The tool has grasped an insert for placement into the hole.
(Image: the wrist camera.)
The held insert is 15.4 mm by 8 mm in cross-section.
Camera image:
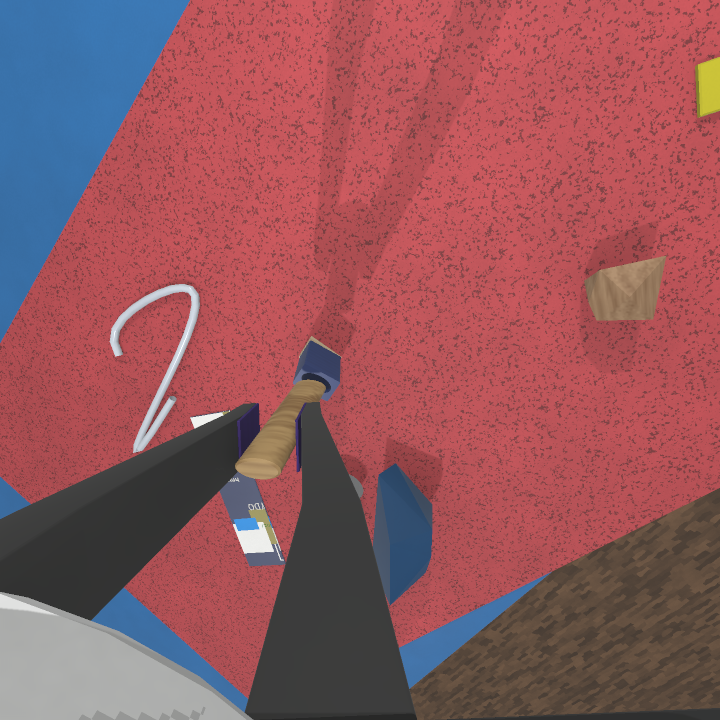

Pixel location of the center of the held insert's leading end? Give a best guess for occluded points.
(310,386)
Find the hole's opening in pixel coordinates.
(316,383)
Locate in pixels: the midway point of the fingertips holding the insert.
(282,424)
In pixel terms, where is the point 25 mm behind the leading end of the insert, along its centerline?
(295,410)
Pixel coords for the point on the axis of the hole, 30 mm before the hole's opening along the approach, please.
(311,416)
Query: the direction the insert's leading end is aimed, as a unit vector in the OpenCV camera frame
[0.13, -0.34, 0.93]
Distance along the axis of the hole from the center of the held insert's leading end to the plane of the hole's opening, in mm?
9.9 mm
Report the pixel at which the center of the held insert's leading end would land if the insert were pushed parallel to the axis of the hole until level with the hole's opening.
(312,377)
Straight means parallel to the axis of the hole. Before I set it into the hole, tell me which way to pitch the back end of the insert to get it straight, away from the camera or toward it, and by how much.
Away from the camera by 4°
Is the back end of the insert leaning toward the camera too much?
Yes
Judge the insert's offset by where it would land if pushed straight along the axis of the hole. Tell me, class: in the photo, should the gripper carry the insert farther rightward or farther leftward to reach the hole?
It should carry it farther rightward.
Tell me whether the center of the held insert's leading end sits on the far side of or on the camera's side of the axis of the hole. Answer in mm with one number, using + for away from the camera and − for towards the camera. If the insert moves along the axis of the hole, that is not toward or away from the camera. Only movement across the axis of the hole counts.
-3.1
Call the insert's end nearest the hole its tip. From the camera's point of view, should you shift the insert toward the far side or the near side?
The far side
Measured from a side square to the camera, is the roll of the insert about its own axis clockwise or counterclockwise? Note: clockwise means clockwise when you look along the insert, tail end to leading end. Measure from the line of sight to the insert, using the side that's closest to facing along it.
counterclockwise
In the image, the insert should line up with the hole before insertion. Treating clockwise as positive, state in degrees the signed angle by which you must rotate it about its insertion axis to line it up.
+33°
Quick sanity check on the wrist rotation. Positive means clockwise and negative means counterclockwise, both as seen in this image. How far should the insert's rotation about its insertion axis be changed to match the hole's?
33°
